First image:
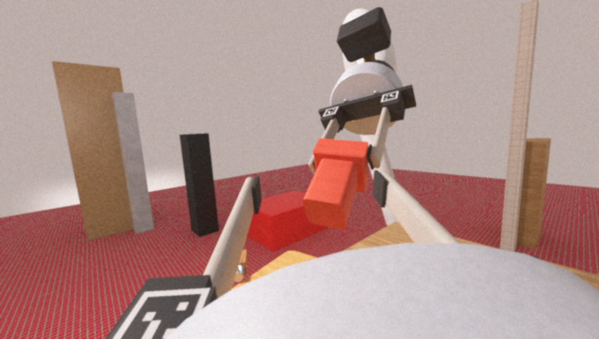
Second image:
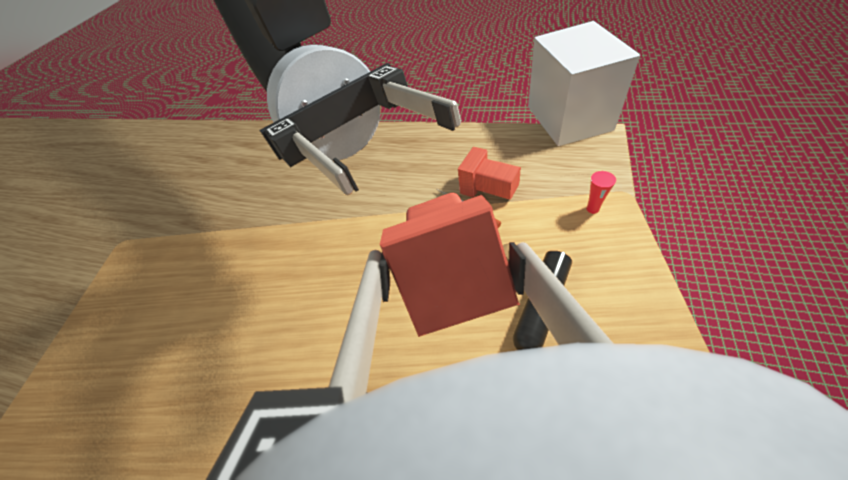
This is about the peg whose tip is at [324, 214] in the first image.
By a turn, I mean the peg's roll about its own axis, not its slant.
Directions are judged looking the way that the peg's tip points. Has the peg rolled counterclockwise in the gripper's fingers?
yes
